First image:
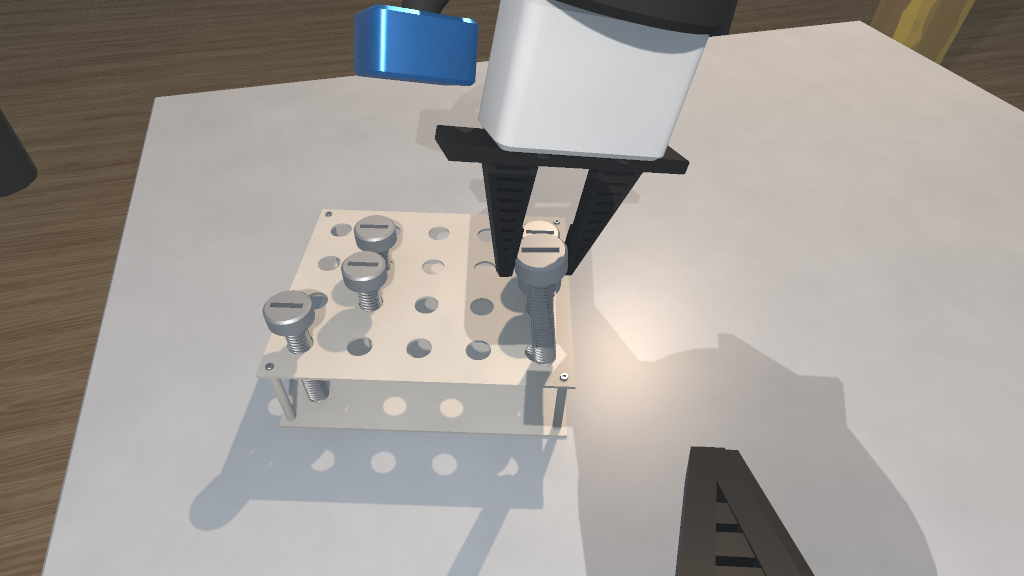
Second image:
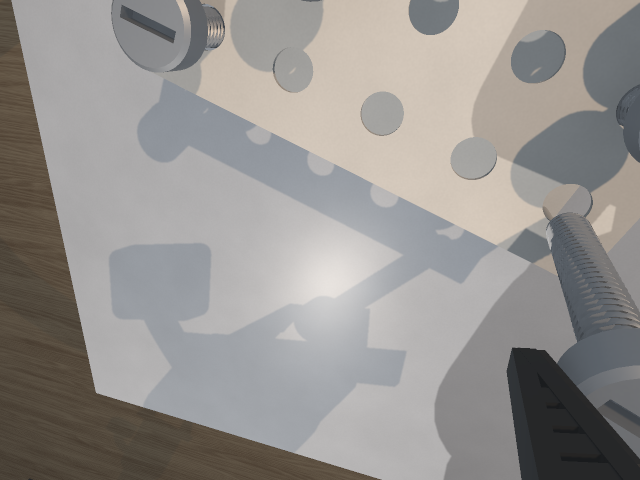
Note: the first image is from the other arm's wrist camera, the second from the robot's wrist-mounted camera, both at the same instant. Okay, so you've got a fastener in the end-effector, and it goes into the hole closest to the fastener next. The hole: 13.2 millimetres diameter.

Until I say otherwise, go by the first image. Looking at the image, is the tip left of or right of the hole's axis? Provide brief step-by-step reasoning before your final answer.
Tip at [544, 356], hole at [537, 352]
Gap along the axis ≈ 3.6 mm
Pushed straight in, it lands at [544, 361]
Its miss has a component of 7.4 px right
Scale that way ≈ 1.95 px/mm
Offset = 7.4 / 1.95 = 3.8 mm
=> right

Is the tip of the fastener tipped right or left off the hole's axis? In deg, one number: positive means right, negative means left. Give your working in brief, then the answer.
Tip at [544, 356]
50 mm back along its center line: [542, 290]
If it were straight, that would be at [551, 287]
The difference has a component of 9.5 px left
At about 2.25 px/mm, that's 9.5 / 2.25 = 4.2 mm
Its rear end leans asin(4.2 / 50) = 5° that way, so its tip points right
=> 5

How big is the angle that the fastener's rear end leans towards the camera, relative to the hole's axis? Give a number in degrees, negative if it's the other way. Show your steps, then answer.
If it were straight, the fastener would be seen about 38° from end-on
It's seen about 36° from end-on
Its rear end leans 38 - 36 = 2° closer to the camera, so its tip points farther from the camera
=> 2

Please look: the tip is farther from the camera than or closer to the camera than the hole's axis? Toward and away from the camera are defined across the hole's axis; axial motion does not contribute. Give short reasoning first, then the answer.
The first image: tip at [544, 356], hole at [537, 352]
The second image: tip at [567, 230], hole at [567, 205]
Let g be the gap along the axis, d the offset away from the first image's camera, and s the offset to the right in the first image
s ≈ 3.8 mm
In the first image it looks -2.0 mm out along the axis: 0.62 g + 0.78 d - 0.01 s = -2.0
In the second image it looks -3.9 mm across the axis (right is positive): 0.95 d + 0.32 s = -3.9
Solving: g = 3.6 mm, d = -5.4 mm
=> closer
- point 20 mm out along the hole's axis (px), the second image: [588, 232]
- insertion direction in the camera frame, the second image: [0.26, -0.41, 0.88]
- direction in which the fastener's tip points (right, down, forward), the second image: [0.35, -0.39, 0.85]
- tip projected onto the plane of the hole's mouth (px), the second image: [564, 225]
